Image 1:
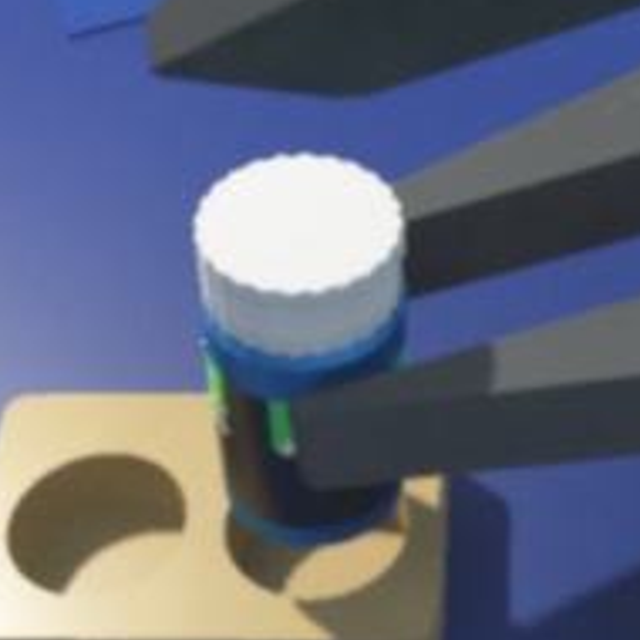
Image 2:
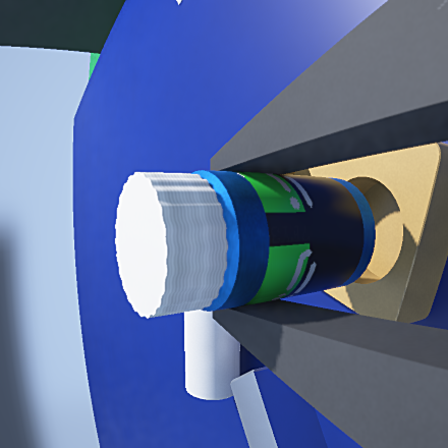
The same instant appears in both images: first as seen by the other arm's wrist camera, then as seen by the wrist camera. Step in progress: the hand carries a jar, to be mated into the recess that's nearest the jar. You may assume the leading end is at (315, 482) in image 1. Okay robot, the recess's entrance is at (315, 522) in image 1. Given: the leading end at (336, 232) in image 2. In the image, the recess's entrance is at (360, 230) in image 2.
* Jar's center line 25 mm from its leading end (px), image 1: (308, 379)
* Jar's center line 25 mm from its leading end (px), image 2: (265, 237)
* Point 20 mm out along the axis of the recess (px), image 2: (309, 231)
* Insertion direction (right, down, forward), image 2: [0.82, -0.03, 0.57]
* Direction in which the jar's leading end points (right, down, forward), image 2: [0.78, -0.06, 0.62]
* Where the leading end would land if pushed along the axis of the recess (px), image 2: (362, 231)
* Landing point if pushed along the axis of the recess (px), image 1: (322, 523)
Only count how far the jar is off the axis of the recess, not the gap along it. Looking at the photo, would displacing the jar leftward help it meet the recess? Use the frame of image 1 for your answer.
Yes
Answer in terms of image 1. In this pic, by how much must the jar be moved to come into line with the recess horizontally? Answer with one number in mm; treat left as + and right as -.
+1.1 mm
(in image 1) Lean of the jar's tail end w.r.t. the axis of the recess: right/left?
Right
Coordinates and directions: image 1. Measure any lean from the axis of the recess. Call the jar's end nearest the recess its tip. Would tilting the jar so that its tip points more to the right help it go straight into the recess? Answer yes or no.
yes
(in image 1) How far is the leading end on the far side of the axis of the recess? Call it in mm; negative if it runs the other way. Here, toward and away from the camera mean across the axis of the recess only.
-0.4
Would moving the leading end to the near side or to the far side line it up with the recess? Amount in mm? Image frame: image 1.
0.4 mm to the far side
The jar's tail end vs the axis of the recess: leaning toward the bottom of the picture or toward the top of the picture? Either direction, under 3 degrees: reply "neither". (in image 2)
neither
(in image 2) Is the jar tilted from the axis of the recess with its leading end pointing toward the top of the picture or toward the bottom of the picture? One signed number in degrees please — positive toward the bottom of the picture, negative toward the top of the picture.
-1.5
